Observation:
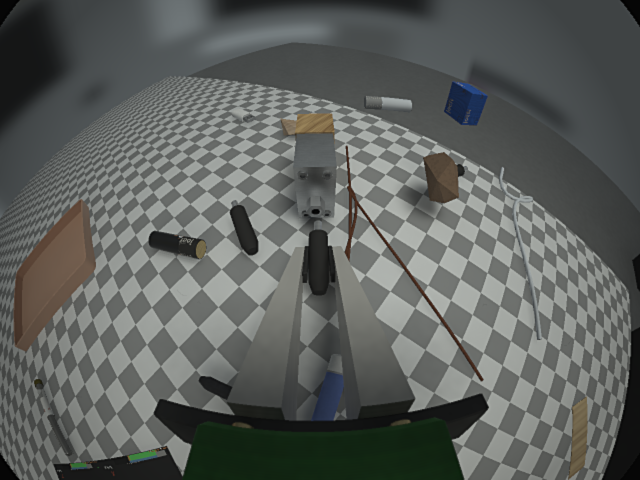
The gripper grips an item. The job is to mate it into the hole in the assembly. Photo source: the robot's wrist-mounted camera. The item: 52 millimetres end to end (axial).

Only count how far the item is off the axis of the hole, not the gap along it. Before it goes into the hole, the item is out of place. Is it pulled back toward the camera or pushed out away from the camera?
Pushed out
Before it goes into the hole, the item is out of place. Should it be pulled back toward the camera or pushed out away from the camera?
Pulled back
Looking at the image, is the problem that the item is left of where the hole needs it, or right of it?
It's right of it.
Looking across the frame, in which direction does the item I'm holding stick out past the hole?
To the right.
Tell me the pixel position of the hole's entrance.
[315, 211]
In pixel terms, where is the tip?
[318, 222]
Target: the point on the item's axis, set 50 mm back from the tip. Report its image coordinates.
[319, 290]
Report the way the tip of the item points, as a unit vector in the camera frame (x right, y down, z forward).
[-0.02, -0.82, 0.57]
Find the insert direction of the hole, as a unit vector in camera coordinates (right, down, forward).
[-0.02, -0.82, 0.57]
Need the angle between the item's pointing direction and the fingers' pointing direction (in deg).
32°
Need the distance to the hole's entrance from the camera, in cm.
15.8 cm
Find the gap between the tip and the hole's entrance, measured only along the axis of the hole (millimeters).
1.4 mm
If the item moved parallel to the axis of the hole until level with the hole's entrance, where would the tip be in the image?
[318, 220]
